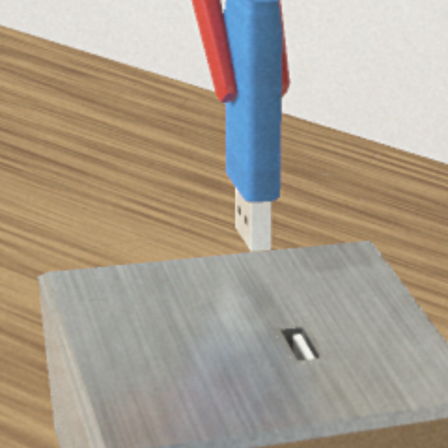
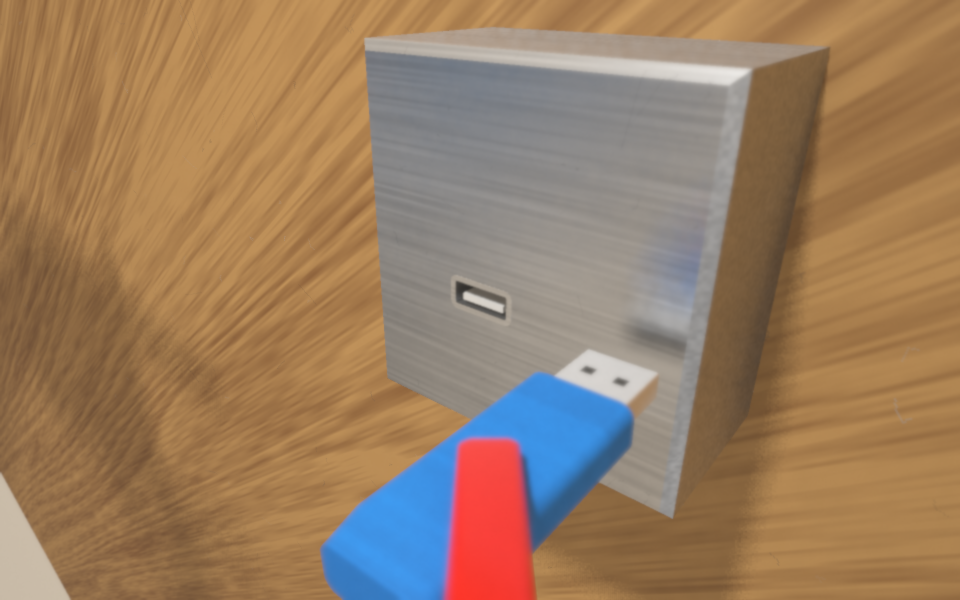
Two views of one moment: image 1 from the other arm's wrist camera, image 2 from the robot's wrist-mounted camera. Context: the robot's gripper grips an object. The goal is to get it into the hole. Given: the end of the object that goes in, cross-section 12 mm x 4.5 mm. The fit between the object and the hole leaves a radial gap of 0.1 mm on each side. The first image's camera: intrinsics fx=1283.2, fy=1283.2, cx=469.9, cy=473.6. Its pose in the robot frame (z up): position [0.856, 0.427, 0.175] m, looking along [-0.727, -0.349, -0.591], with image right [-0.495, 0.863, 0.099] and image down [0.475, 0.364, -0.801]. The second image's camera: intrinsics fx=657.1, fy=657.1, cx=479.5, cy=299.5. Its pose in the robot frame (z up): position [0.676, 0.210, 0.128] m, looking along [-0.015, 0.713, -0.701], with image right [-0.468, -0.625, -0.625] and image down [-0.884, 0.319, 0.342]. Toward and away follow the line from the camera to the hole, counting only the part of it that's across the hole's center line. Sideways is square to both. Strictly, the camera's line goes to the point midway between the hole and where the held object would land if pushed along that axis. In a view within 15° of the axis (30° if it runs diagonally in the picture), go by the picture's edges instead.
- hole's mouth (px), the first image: (300, 343)
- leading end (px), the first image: (252, 238)
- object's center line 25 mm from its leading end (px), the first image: (252, 126)
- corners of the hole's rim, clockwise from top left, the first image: (279, 329), (302, 327), (321, 358), (297, 361)
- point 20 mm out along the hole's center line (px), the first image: (302, 253)
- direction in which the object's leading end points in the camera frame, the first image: [-0.10, 0.80, 0.59]
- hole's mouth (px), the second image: (480, 300)
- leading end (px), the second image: (621, 372)
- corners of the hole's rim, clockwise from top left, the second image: (455, 280), (506, 297), (506, 320), (455, 302)
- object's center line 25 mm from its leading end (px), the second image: (528, 455)
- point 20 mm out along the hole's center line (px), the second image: (405, 340)
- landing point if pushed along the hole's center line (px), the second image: (641, 354)
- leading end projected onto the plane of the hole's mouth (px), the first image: (253, 267)
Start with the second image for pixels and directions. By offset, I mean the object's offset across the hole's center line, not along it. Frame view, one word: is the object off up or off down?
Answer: down
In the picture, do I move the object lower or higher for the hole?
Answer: Move it higher in the picture.
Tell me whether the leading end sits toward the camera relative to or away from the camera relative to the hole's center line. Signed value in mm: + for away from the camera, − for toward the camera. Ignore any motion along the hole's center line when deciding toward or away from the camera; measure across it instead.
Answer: -24
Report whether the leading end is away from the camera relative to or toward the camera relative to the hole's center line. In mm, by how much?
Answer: toward, 24 mm
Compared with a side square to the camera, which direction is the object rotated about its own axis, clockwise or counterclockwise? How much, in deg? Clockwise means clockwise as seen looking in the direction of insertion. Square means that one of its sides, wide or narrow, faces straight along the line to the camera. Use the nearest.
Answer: counterclockwise, 35°
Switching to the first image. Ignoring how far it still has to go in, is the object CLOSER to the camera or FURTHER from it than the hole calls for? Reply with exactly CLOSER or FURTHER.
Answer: FURTHER
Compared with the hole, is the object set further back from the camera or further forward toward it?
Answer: Further back
